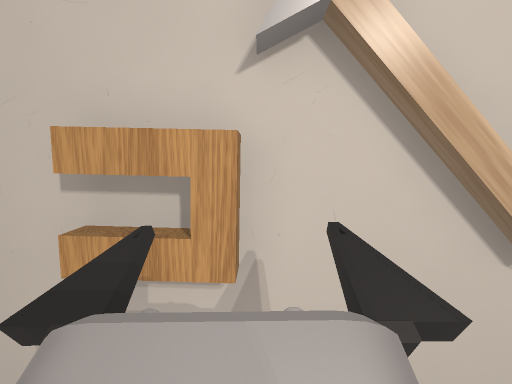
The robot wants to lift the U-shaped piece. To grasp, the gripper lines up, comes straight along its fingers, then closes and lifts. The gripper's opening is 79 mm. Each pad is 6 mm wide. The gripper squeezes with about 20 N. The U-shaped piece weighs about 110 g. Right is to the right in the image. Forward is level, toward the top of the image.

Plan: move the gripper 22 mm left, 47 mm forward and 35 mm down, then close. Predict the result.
The fingers miss it, and close on air.

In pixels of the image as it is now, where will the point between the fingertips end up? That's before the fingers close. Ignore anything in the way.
(205, 132)

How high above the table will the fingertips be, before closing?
31 mm

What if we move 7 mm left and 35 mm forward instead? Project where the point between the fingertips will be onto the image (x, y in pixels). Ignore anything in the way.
(223, 151)

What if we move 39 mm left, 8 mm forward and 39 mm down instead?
(180, 198)
